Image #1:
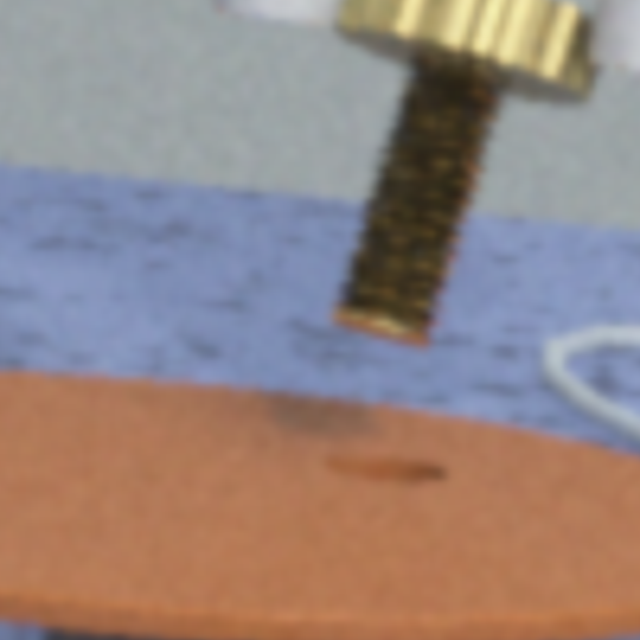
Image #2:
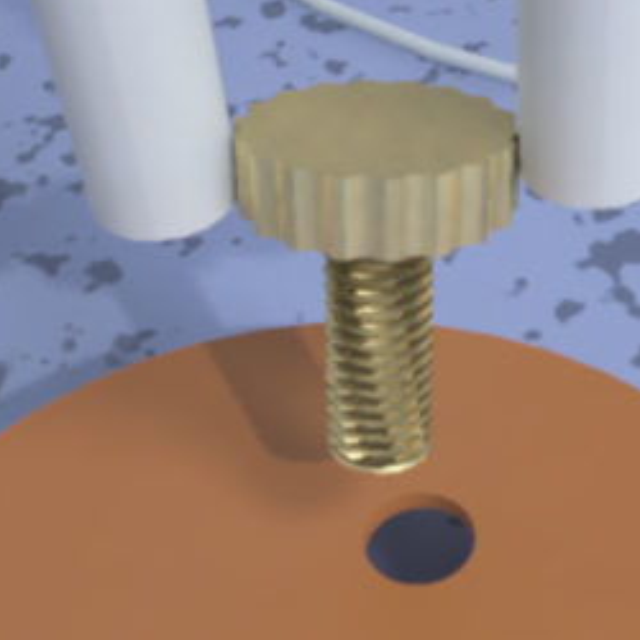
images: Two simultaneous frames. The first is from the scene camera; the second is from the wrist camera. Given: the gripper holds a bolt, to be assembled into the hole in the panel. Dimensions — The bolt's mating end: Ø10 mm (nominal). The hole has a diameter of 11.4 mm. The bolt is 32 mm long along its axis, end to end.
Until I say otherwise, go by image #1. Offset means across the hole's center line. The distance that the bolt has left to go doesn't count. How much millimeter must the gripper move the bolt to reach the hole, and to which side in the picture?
2.0 mm to the right
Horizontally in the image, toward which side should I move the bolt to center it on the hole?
The right.
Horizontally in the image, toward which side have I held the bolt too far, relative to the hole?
The left.
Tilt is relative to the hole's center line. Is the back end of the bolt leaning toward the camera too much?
No
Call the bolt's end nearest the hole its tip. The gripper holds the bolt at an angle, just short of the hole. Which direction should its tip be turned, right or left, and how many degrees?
Right, 10 degrees
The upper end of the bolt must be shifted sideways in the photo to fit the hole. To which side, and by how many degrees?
Left, 10°
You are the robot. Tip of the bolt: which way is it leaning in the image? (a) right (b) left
b
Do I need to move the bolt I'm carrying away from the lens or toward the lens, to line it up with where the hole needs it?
I need to move it toward the lens.
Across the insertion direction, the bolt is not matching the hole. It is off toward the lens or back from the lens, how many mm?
Back from the lens, 3.4 mm.
